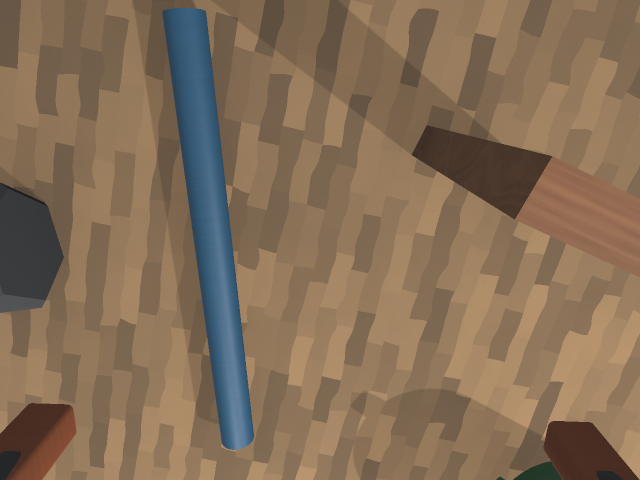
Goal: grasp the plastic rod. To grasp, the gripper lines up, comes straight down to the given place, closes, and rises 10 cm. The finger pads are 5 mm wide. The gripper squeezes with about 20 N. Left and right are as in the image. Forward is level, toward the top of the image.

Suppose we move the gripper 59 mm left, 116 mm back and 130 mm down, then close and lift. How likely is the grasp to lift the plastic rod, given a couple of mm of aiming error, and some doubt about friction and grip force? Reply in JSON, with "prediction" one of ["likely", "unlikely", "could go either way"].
{"prediction": "could go either way"}

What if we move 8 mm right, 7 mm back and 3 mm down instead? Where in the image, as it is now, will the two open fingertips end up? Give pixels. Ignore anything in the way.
[122, 438] and [568, 453]

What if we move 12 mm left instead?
[19, 418] and [488, 434]

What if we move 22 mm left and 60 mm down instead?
[102, 299] and [395, 309]
